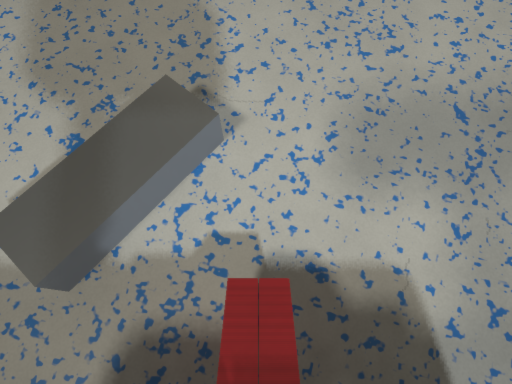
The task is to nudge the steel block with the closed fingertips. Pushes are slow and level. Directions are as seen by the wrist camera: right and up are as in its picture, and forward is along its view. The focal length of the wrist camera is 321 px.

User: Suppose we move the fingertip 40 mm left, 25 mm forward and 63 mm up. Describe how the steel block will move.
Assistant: It slides, and turns counterclockwise by about 40° (seen from above).

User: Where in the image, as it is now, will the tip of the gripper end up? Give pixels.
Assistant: (147, 107)

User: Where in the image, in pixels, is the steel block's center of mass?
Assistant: (119, 177)

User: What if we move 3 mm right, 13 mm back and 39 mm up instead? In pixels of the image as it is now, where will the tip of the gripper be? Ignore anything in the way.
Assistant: (269, 163)
